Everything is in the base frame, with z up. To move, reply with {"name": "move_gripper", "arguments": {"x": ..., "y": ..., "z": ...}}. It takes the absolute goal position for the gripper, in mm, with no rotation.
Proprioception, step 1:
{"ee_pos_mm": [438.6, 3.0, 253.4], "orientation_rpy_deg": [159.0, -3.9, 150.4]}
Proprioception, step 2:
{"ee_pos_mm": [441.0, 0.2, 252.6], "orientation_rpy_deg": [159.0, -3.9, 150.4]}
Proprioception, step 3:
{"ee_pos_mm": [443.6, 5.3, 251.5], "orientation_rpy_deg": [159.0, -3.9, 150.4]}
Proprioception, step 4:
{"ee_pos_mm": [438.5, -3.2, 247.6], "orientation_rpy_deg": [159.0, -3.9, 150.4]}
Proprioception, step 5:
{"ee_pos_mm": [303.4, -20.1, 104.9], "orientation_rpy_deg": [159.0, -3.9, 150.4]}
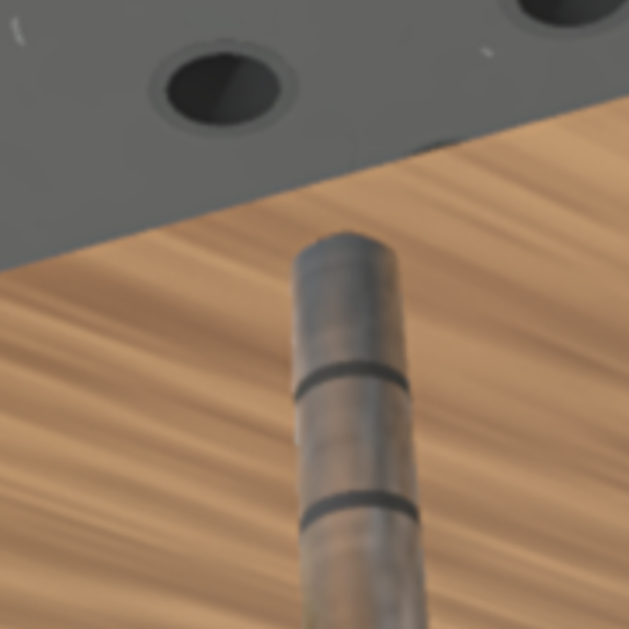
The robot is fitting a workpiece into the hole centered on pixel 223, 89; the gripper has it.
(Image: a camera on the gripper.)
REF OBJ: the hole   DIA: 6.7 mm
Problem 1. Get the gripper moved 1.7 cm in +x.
{"name": "move_gripper", "arguments": {"x": 320.4, "y": -20.1, "z": 104.9}}

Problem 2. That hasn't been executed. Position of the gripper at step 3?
[443.6, 5.3, 251.5]
